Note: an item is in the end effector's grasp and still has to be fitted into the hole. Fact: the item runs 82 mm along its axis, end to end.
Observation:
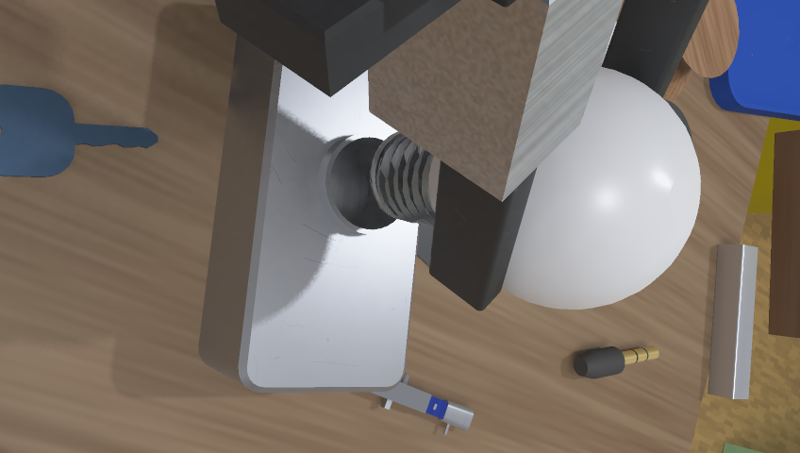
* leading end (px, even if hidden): (405, 175)
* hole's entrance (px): (371, 183)
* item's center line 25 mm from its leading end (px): (466, 180)
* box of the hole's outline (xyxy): [330, 137, 410, 229]
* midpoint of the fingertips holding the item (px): (544, 199)
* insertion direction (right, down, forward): [-0.54, 0.01, 0.84]
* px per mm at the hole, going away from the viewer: 2.9
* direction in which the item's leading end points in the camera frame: [-0.60, -0.11, 0.79]
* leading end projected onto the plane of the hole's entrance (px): (381, 178)
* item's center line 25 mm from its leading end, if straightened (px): (460, 167)
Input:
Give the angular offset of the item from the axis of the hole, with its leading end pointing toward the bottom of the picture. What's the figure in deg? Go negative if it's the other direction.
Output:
-8
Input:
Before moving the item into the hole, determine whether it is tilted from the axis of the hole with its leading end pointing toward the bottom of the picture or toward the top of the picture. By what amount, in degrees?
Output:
8° up
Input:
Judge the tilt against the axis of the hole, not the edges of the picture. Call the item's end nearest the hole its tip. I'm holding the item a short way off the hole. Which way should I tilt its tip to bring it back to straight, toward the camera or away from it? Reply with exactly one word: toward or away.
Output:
away
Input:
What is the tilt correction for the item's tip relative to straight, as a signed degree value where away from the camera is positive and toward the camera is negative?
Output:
+4°
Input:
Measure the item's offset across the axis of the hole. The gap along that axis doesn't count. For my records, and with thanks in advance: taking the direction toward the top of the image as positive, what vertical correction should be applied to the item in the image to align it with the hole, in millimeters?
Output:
-1.1 mm
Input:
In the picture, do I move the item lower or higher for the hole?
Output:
Move it lower in the picture.
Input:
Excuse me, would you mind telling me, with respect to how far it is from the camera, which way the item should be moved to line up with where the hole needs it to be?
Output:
Nearer the camera
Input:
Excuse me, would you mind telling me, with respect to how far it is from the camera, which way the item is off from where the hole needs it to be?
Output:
Too far from the camera
